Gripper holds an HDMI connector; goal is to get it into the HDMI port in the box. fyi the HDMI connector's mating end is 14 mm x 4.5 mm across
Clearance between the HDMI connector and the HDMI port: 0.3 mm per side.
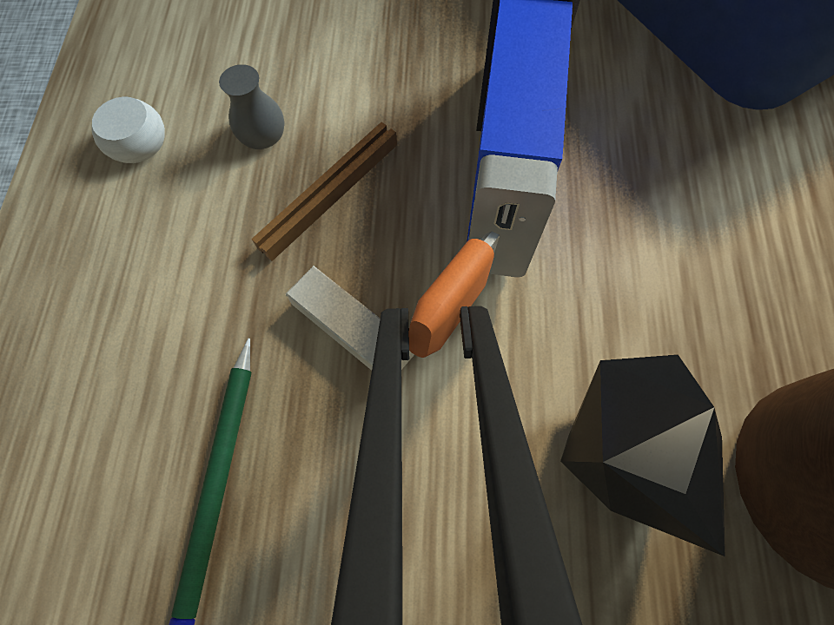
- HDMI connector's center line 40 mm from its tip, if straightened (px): [474, 370]

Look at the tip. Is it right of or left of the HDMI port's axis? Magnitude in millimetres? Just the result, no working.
Left, 4.2 mm
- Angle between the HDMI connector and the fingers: 31°
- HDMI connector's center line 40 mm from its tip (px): [428, 327]

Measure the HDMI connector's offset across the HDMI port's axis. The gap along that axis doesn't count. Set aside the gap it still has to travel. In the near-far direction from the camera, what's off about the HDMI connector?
It's too far from the camera.

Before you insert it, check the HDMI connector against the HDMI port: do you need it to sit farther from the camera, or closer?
Closer

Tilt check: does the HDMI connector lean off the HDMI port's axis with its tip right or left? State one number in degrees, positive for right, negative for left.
19

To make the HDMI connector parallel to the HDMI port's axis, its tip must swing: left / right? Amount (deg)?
Left, 19°
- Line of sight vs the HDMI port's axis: 58°

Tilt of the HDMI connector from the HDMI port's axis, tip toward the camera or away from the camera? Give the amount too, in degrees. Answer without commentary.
Away, 25°

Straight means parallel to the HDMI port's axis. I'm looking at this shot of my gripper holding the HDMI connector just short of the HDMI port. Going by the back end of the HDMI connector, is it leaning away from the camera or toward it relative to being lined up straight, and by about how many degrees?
Toward the camera, 25°
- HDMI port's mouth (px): [505, 216]
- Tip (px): [488, 248]
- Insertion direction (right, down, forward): [0.15, -0.92, 0.35]
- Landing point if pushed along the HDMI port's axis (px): [491, 220]
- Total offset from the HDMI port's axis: 5.2 mm
